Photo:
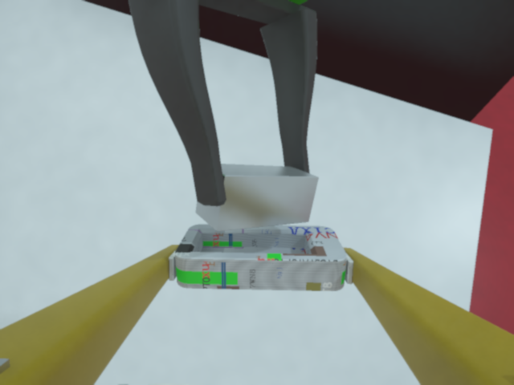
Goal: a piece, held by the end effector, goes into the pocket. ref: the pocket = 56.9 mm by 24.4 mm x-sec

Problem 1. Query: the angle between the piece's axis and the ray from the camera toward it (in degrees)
70
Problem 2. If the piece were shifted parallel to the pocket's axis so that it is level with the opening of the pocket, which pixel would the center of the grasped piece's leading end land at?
[254, 242]
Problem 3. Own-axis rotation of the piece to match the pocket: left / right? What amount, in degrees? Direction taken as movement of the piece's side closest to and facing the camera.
36 degrees left
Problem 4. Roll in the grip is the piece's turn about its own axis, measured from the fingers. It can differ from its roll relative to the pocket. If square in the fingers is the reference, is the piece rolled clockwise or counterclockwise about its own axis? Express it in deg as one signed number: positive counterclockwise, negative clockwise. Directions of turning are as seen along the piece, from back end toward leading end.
-14
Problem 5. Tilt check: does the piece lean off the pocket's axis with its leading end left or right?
Left
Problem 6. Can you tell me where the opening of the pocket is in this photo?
[253, 239]
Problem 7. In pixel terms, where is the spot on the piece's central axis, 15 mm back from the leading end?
[260, 189]
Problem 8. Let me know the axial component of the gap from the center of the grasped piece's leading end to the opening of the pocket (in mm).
12.9
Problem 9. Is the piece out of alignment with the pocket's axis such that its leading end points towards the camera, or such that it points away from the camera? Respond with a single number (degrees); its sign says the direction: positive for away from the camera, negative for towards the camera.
-1
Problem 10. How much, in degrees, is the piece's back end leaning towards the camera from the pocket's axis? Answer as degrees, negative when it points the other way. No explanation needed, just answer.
-1
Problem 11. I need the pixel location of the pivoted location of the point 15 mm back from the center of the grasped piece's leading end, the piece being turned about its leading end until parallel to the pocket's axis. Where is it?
[255, 188]
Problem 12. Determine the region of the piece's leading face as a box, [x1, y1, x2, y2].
[195, 208, 308, 232]
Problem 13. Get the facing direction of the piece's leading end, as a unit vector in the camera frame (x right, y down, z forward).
[-0.17, 0.95, 0.26]
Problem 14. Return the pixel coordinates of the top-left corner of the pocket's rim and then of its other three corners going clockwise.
[202, 229], [305, 231], [312, 252], [192, 249]
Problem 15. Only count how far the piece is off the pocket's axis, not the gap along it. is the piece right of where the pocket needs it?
yes
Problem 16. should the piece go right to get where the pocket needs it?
no
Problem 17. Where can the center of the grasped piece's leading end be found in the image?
[254, 218]
